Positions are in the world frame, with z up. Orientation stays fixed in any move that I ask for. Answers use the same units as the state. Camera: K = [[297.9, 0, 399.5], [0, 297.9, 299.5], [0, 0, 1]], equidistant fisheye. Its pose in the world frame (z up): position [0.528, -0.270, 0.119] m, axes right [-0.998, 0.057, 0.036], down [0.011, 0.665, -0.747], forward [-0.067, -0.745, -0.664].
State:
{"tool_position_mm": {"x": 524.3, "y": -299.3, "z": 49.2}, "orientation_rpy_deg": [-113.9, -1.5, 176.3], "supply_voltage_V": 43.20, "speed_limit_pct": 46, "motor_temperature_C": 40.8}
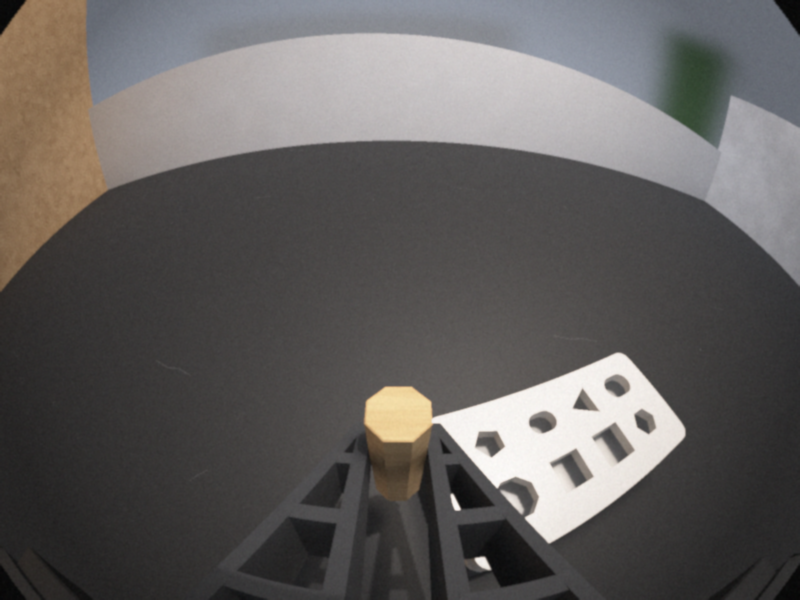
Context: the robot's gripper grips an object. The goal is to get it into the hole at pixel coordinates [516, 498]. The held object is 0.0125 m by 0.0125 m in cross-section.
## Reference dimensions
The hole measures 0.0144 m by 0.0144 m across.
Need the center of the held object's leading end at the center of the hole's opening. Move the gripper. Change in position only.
{"x": -36.3, "y": 10.2, "z": -0.3}
